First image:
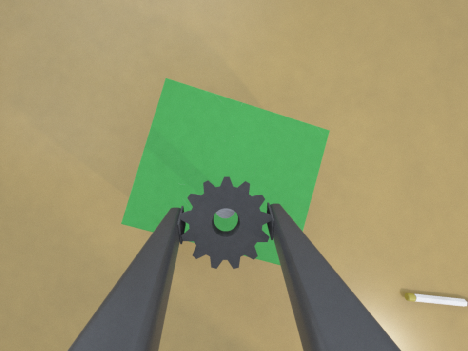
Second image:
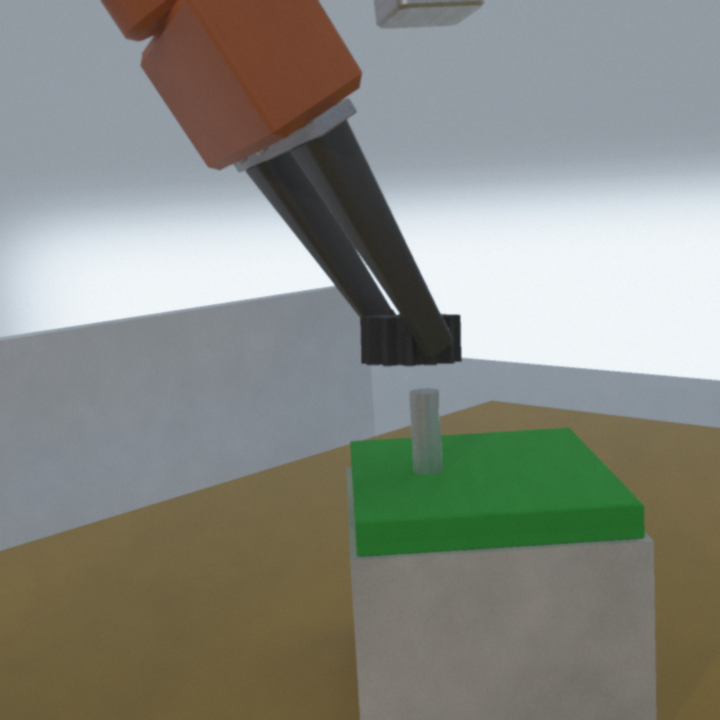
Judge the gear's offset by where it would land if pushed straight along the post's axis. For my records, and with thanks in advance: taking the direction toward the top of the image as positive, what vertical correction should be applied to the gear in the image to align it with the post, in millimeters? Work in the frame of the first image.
+5 mm

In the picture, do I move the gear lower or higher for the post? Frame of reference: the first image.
Move it higher in the picture.

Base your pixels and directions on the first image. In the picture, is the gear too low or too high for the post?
It's too low in the picture.

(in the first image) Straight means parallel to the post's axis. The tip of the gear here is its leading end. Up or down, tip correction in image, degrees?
Up 3°

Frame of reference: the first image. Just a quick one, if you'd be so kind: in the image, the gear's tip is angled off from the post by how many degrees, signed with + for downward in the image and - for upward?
+3°

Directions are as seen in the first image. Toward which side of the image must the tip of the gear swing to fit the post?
Left
